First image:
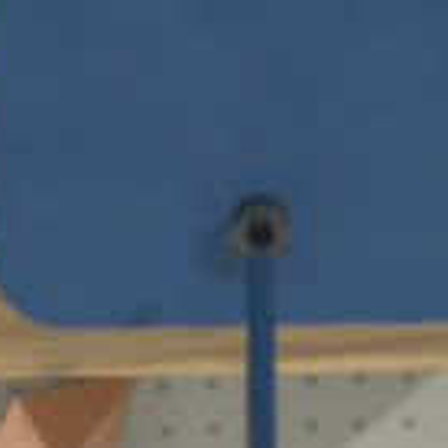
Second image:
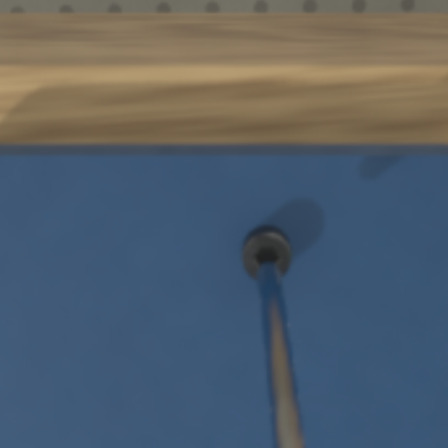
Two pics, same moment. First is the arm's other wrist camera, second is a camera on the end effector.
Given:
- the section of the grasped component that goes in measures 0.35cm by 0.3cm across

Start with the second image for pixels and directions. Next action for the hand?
It's lined up and straight, so guide it straight in.
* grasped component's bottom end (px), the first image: (260, 258)
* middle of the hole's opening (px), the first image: (260, 236)
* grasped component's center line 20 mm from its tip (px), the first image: (260, 327)
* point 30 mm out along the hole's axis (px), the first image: (261, 339)
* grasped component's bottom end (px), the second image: (268, 272)
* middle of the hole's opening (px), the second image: (267, 258)
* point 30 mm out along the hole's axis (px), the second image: (274, 327)
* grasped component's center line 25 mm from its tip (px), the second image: (275, 332)
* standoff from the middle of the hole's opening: 6.9 mm
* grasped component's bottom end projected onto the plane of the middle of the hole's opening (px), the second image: (267, 258)
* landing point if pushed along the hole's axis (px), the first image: (260, 236)
